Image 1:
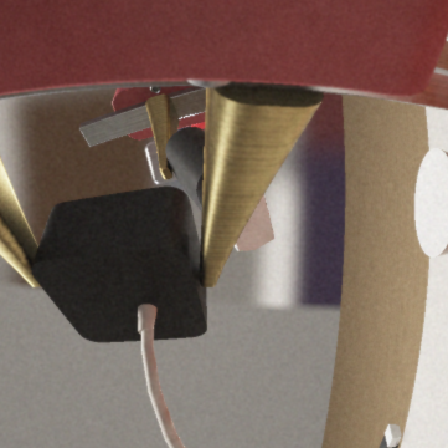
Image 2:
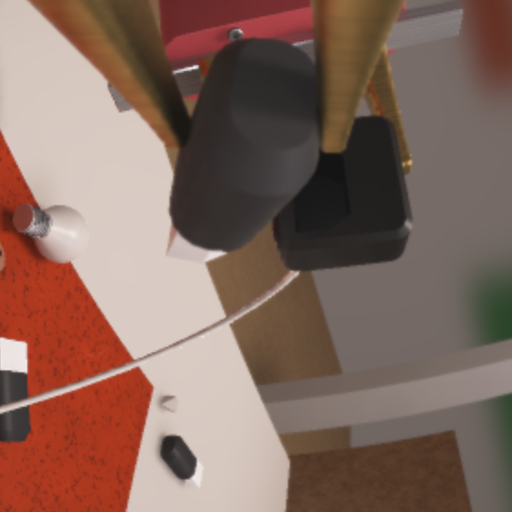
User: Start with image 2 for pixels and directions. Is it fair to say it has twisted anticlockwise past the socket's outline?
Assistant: No
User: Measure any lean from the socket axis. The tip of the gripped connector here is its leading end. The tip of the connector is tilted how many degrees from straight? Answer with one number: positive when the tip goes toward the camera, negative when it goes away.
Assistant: -10°
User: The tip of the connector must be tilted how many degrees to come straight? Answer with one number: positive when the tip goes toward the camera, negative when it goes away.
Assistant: +10°
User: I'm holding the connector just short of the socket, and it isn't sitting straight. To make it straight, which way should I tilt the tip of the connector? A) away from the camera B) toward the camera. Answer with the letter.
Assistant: B
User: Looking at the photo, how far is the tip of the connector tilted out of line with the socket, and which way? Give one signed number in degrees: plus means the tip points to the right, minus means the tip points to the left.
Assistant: -21°
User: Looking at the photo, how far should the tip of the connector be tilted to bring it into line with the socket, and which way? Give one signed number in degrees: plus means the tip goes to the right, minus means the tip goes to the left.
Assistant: 21°
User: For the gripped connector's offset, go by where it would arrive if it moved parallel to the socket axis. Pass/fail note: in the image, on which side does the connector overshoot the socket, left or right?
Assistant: Left
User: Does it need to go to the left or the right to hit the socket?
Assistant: right
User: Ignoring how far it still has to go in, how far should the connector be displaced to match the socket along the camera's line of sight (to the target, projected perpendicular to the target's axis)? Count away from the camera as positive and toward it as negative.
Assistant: +5 mm
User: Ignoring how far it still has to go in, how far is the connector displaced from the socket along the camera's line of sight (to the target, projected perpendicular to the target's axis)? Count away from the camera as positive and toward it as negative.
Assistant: -5 mm
